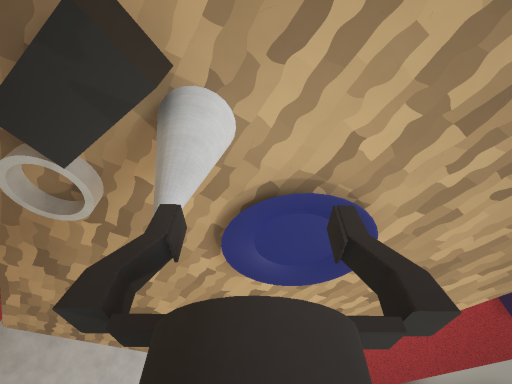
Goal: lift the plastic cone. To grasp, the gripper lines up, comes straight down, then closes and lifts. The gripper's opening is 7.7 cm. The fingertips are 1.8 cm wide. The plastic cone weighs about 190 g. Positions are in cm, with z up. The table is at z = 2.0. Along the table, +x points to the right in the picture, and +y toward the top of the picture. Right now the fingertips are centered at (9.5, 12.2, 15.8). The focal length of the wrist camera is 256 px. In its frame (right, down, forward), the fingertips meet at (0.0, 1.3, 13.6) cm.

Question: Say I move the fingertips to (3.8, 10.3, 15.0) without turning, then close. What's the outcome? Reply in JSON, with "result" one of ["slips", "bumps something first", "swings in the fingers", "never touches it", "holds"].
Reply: {"result": "holds"}

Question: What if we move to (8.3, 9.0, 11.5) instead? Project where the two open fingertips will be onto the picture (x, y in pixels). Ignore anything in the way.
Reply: (189, 202) and (293, 203)

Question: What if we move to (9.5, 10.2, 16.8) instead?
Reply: (187, 254) and (326, 255)

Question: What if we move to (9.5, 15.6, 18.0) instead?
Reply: (154, 201) and (359, 202)
